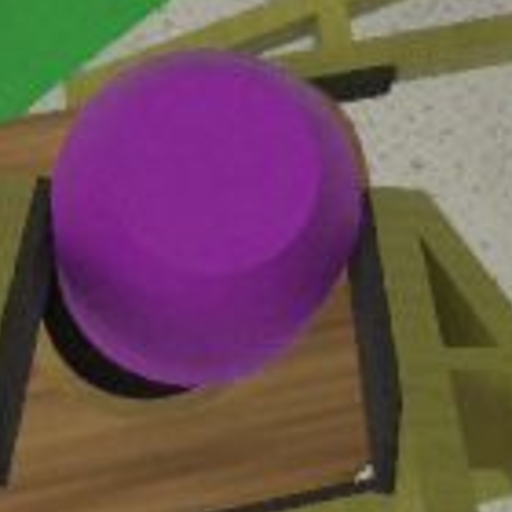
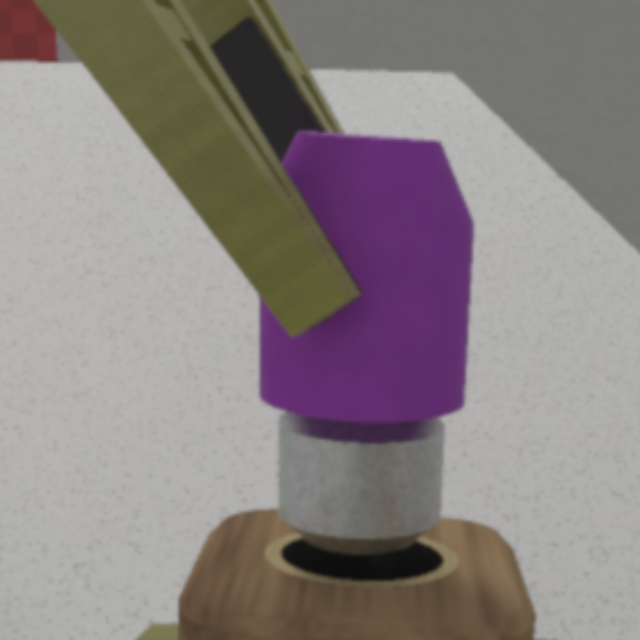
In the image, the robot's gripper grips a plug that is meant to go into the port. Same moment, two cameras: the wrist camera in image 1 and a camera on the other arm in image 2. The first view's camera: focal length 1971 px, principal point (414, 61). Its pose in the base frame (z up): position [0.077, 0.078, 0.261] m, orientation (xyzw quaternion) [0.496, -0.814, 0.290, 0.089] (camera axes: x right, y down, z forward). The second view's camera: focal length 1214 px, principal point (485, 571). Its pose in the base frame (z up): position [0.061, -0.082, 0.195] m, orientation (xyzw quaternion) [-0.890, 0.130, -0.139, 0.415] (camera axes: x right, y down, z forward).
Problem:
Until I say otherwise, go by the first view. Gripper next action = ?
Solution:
Swing the plug's tail end 2 degrees left, pivoting on its tip. Shift the plug 3.1 mm left. Then guide it straight in.
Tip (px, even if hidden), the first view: (186, 283)
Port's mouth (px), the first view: (147, 294)
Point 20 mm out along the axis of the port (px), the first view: (142, 239)
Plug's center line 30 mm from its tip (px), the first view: (207, 197)
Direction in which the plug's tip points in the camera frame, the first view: [-0.15, 0.29, 0.94]
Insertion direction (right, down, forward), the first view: [-0.11, 0.30, 0.95]
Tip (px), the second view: (359, 535)
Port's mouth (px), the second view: (362, 555)
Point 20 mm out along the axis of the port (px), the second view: (371, 362)
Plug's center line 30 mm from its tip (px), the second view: (367, 225)
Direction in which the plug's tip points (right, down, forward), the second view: [-0.06, 0.94, 0.35]
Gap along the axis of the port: 3.1 mm
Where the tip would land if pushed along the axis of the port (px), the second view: (358, 564)
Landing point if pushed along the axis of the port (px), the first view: (186, 291)
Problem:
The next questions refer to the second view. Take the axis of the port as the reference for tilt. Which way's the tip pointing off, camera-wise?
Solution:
Away from the camera.
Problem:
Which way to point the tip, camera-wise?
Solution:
Toward the camera.
